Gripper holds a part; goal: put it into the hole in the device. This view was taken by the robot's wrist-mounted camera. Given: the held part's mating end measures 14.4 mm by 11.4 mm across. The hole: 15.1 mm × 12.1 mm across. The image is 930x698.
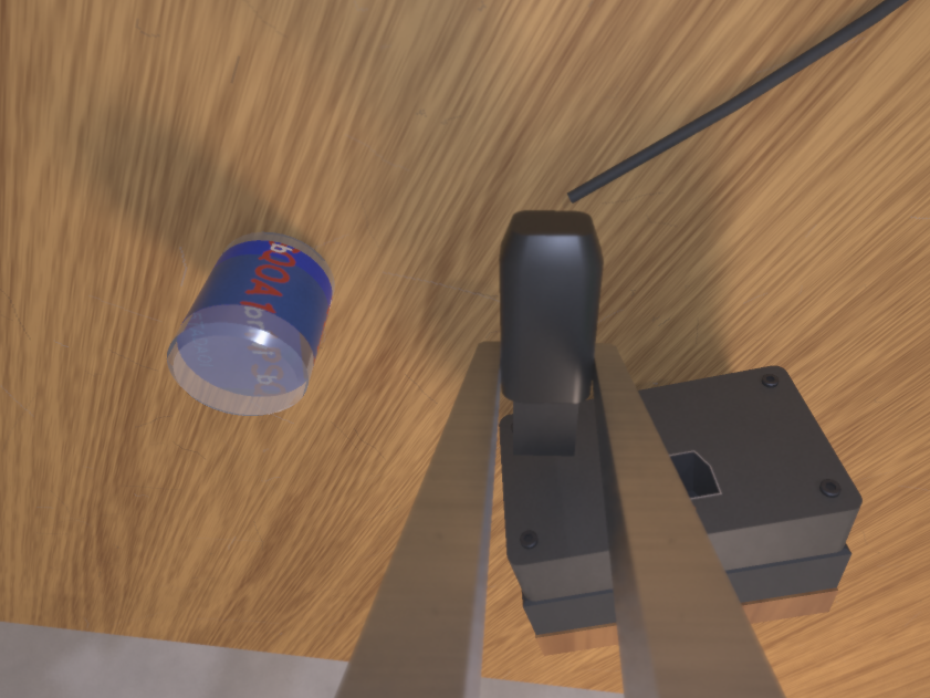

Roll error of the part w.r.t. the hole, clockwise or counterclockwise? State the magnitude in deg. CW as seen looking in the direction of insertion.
clockwise, 5°
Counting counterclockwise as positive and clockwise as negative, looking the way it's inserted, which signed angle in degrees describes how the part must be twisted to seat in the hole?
5°
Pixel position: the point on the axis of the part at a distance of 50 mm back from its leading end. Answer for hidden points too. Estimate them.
(551, 251)
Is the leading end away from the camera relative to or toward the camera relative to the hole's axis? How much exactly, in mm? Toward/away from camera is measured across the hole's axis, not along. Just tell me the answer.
away, 8 mm
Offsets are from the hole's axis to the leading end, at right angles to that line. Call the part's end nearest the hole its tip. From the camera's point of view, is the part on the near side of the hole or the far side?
The far side.
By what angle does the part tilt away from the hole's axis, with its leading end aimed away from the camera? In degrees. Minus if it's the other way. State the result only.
-9
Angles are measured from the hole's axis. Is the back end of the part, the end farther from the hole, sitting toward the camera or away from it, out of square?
Away from it
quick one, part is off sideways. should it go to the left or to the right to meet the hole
to the right
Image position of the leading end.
(543, 439)
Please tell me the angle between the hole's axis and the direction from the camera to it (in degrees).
33°
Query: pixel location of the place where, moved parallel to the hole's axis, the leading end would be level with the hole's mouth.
(550, 463)
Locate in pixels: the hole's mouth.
(679, 476)
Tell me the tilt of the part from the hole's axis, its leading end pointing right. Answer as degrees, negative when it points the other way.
-11
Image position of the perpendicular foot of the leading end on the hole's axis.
(679, 450)
